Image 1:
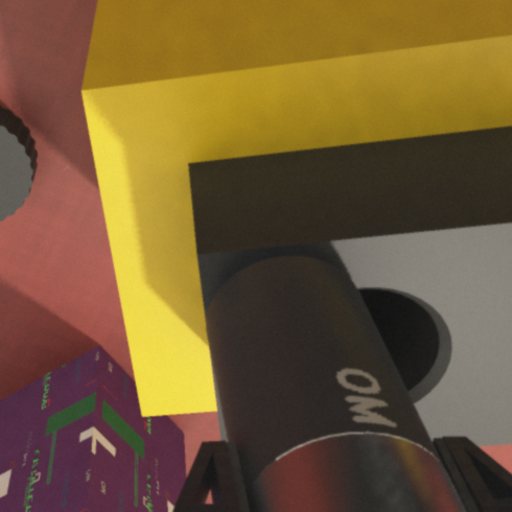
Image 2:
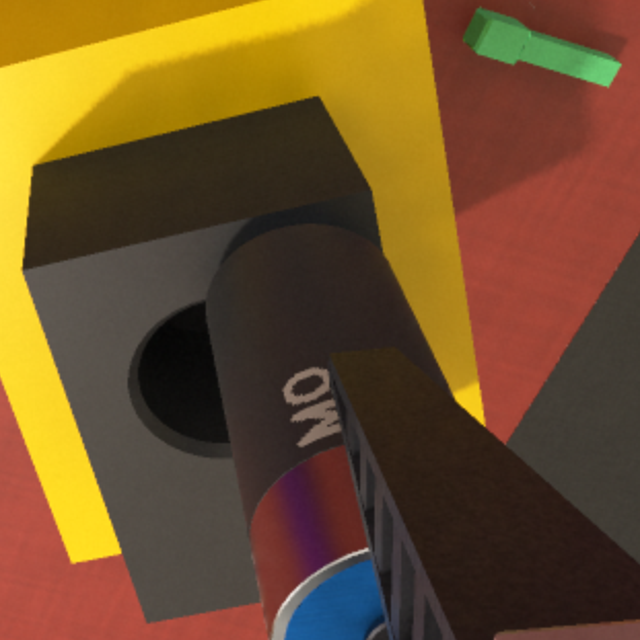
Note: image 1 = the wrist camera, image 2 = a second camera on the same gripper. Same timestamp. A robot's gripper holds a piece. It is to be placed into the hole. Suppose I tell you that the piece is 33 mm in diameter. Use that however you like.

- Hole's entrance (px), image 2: (230, 380)
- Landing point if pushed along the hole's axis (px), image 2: (295, 288)
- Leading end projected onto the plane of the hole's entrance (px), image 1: (281, 308)
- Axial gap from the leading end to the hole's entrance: 4 mm
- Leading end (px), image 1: (283, 319)
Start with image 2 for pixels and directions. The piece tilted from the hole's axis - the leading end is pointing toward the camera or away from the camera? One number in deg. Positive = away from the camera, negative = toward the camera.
-4
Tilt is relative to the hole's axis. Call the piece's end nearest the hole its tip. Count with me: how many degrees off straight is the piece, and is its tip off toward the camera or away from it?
4 degrees, toward the camera.
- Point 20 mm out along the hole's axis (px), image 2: (246, 460)
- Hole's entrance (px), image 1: (362, 356)
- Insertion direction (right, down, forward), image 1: [0.06, -0.45, 0.89]
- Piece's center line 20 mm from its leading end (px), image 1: (306, 388)
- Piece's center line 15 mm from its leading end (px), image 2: (320, 361)
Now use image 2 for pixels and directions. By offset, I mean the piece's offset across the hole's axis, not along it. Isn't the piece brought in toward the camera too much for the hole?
Yes
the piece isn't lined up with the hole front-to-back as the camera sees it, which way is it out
forward, toward the camera
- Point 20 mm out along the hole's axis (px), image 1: (387, 426)
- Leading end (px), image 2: (300, 301)
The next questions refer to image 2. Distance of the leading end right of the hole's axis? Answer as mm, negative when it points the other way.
16
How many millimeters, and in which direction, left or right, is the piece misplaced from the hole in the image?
16 mm, right
